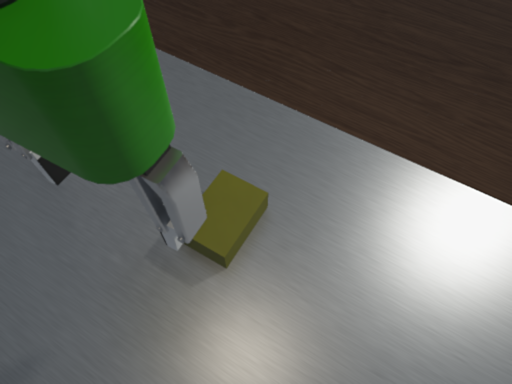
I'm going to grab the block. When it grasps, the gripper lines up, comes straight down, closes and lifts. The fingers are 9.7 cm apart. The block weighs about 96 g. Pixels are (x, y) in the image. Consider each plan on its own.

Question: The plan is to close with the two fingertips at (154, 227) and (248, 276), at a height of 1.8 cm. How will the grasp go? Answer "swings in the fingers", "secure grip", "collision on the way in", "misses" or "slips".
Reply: secure grip

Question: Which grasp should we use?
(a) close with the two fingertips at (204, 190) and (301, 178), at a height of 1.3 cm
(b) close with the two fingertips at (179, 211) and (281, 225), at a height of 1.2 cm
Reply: (b)

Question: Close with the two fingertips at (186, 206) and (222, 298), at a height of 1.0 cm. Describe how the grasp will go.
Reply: It slips out as the fingers close.
